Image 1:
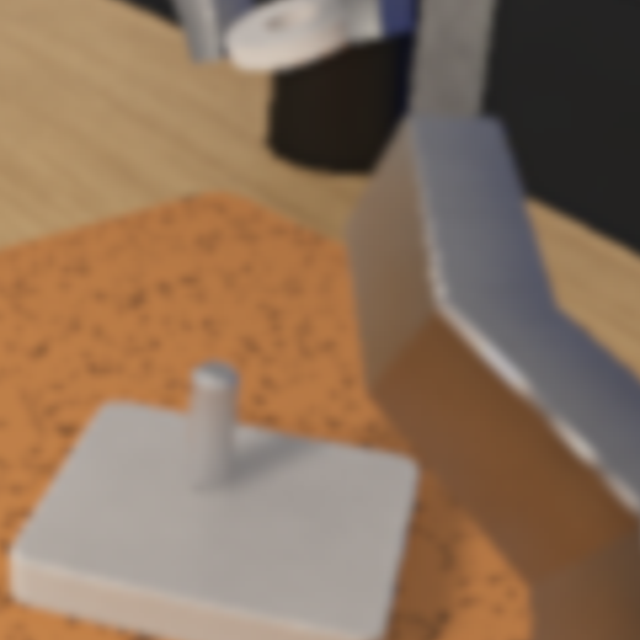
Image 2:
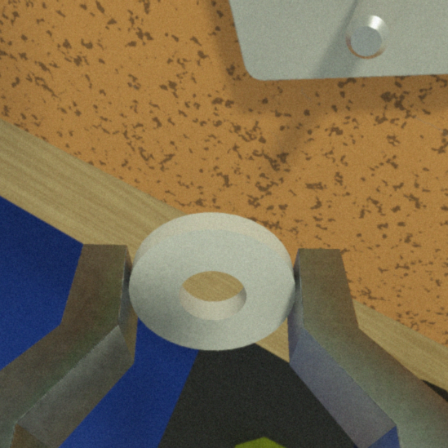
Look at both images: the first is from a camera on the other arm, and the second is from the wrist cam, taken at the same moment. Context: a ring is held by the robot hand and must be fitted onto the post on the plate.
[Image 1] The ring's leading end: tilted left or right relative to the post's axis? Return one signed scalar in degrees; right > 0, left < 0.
23

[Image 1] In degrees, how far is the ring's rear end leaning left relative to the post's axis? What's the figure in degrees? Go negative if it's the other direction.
23

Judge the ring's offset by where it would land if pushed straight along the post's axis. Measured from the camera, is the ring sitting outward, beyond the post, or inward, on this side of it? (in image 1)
Inward

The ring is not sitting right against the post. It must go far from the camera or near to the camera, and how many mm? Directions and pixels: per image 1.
Far from the camera, by 4 mm.

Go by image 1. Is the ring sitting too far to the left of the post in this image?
No

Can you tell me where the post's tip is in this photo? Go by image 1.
(217, 369)

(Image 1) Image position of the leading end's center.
(299, 38)

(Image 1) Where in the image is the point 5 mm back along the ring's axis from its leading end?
(293, 19)

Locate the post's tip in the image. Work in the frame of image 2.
(365, 41)

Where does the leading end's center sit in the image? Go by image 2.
(213, 278)

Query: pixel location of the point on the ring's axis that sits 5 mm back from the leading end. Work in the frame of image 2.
(212, 295)

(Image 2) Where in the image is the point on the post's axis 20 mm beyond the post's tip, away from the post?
(351, 82)

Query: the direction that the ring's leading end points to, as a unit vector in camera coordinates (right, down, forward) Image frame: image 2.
[-0.02, -0.71, 0.70]

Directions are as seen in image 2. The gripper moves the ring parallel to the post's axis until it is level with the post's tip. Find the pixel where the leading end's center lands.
(320, 38)

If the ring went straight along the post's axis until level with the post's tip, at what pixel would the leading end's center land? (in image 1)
(265, 381)
